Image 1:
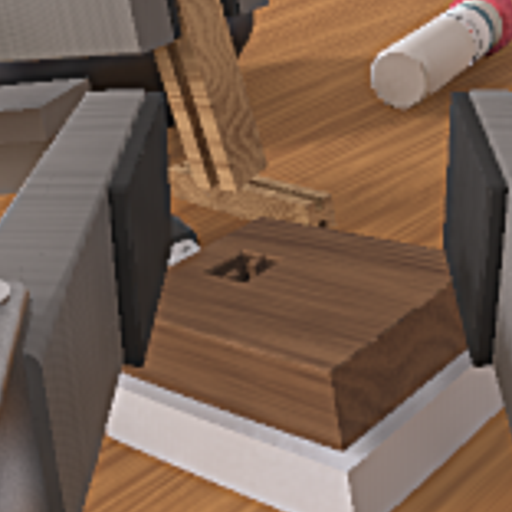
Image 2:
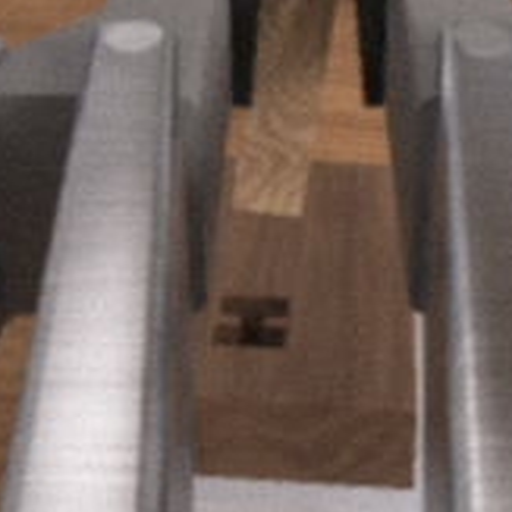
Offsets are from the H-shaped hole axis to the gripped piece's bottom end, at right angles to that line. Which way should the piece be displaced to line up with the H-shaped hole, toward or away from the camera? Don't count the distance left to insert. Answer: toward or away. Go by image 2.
toward
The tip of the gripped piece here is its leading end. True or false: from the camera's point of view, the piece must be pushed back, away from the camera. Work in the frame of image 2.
False
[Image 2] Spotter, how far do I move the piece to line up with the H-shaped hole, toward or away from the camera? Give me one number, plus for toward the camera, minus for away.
+3.6 mm
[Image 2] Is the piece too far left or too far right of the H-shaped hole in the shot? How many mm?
Right, 2.7 mm
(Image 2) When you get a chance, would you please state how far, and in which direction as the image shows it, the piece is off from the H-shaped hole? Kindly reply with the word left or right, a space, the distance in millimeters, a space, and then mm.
right 2.7 mm
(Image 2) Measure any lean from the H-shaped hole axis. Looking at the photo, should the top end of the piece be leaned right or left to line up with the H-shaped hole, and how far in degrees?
Left, 8°
